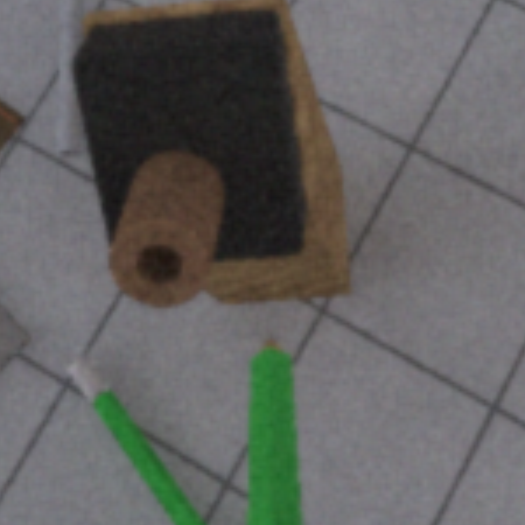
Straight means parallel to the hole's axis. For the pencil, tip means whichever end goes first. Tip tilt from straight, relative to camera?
13° away from the camera.
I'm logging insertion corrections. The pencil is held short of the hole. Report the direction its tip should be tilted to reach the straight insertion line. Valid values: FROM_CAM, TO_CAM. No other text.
TO_CAM
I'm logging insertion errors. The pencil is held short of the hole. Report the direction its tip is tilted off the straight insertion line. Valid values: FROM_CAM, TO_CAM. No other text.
FROM_CAM
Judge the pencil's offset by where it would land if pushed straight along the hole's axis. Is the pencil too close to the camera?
No.
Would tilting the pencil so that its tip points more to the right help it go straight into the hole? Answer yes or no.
yes
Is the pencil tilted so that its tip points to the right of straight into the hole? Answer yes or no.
no
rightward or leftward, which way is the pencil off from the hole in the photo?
rightward
